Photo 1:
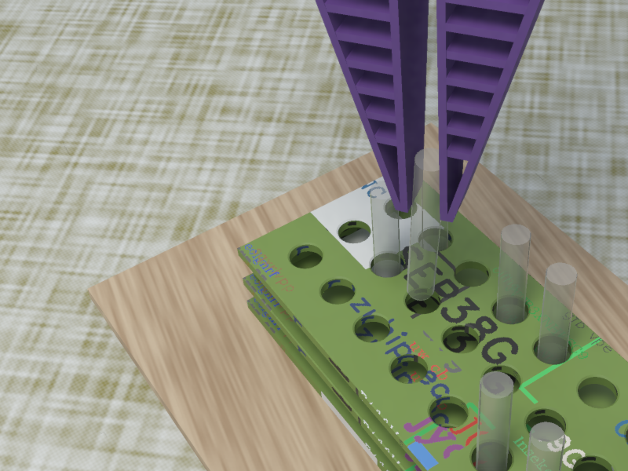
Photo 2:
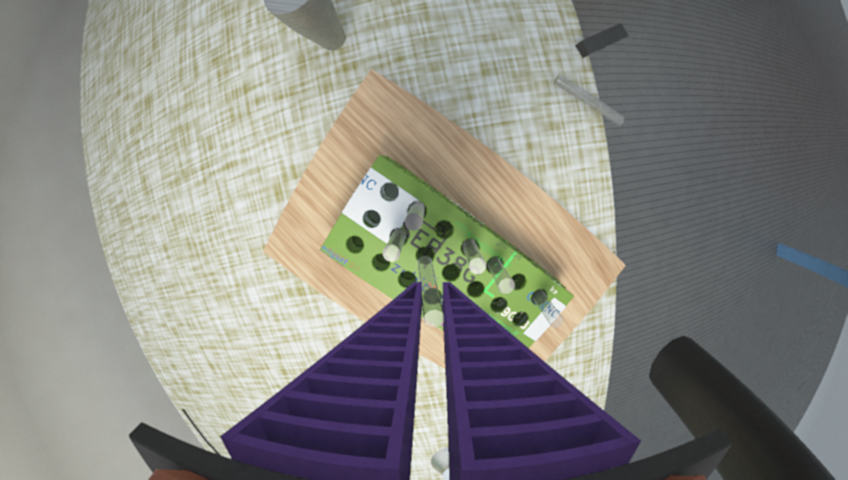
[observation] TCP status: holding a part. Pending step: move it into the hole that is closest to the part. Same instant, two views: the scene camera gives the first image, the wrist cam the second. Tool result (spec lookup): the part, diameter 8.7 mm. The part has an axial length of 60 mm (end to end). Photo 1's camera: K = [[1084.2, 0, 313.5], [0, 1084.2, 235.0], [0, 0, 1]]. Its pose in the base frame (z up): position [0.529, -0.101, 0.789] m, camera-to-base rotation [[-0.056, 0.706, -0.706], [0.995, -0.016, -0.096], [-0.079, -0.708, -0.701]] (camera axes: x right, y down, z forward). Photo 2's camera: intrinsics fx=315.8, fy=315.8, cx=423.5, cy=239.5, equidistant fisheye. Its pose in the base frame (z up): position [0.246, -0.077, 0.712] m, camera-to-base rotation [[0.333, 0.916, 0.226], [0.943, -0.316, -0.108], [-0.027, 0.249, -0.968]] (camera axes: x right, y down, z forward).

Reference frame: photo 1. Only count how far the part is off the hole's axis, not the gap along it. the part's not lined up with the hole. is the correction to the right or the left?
to the right

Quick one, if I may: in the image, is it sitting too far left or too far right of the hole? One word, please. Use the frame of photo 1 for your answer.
left

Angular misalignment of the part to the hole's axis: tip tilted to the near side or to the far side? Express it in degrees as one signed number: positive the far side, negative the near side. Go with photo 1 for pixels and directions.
6

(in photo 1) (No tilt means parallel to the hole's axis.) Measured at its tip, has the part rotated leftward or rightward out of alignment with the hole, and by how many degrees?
Leftward, 3°

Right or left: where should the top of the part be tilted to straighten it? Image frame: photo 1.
left

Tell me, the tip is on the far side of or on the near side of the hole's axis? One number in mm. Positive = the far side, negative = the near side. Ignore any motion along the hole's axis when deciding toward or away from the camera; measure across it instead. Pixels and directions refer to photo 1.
-1.9

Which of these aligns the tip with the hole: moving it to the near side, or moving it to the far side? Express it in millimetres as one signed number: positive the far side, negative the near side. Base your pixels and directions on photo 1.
1.9
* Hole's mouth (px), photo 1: (422, 299)
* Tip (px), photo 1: (420, 290)
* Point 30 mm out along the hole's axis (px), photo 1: (421, 232)
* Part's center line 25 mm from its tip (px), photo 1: (424, 240)
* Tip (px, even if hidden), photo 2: (424, 262)
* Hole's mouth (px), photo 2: (425, 255)
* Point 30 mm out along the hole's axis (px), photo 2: (423, 272)
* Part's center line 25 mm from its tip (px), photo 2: (427, 281)
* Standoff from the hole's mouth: 6.5 mm
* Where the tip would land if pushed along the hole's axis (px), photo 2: (425, 258)
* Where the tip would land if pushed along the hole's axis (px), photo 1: (420, 304)

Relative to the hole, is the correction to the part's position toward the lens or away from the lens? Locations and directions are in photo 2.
Toward the lens

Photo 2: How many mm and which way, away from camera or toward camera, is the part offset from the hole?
2.1 mm away from the camera.

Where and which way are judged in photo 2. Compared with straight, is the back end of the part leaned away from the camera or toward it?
Away from the camera

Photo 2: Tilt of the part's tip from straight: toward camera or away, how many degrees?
Toward, 5°
